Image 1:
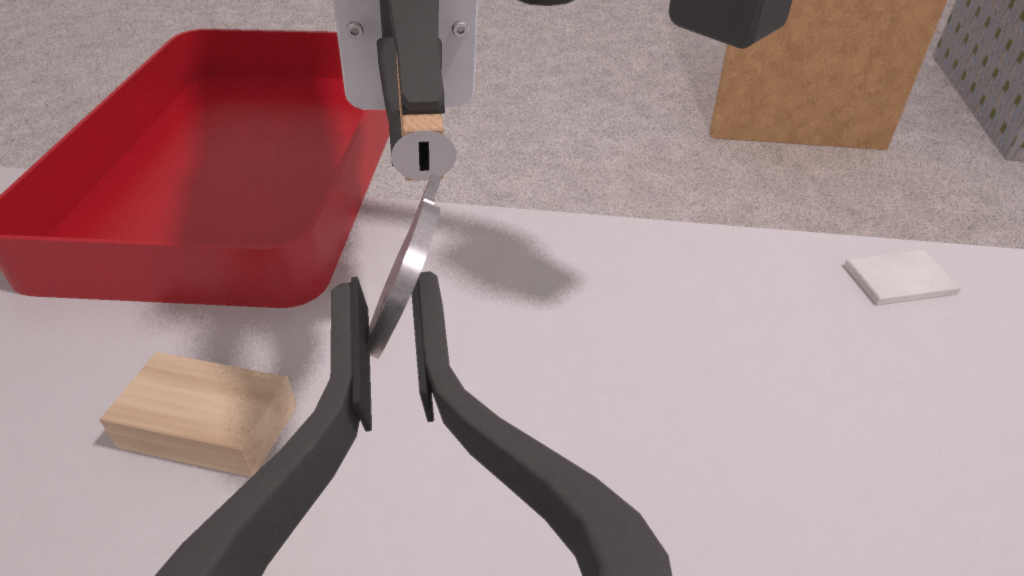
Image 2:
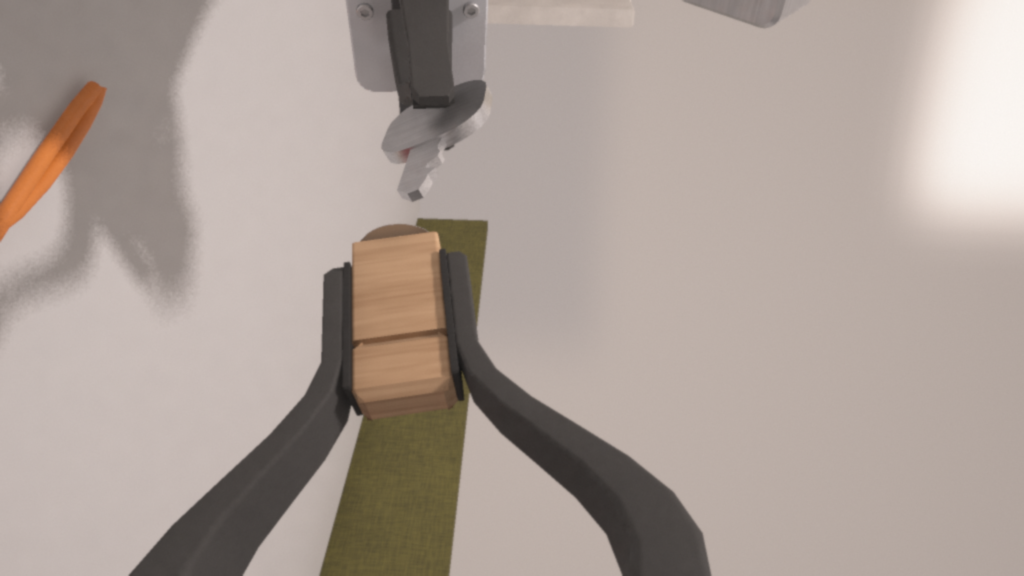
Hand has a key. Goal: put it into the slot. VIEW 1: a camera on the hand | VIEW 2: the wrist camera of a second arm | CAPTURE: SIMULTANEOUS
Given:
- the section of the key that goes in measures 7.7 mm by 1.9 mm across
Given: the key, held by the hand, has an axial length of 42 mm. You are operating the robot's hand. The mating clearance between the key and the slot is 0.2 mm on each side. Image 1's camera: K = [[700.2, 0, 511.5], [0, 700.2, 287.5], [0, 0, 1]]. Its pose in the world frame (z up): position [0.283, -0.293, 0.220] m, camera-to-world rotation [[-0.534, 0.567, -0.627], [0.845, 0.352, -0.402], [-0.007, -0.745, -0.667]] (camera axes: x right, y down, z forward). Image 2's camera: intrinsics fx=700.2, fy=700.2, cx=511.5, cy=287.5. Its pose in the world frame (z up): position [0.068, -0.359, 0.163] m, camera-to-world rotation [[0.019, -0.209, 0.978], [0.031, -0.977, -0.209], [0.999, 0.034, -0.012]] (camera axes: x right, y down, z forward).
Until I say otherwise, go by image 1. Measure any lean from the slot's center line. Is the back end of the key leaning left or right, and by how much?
Left, 14°
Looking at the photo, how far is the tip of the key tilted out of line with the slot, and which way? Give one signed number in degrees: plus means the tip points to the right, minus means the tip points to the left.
14°
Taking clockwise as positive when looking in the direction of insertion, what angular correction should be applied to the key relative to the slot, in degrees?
-21°
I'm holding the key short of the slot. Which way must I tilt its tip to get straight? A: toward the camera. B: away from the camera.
A
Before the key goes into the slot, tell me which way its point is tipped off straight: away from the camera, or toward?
Away
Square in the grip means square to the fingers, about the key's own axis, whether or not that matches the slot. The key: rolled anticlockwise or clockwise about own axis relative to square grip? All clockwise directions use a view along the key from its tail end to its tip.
clockwise
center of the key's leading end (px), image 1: [434, 179]
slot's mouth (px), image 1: [424, 156]
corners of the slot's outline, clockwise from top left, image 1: [418, 141], [429, 141], [429, 170], [419, 170]
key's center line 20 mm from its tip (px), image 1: [413, 240]
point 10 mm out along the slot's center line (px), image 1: [427, 189]
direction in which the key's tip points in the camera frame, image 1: [0.10, -0.66, 0.75]
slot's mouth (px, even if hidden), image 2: [398, 251]
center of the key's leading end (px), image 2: [415, 195]
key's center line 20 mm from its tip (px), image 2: [430, 143]
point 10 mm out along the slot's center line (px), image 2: [396, 208]
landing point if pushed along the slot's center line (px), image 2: [419, 243]
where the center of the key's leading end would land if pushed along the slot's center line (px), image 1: [430, 142]
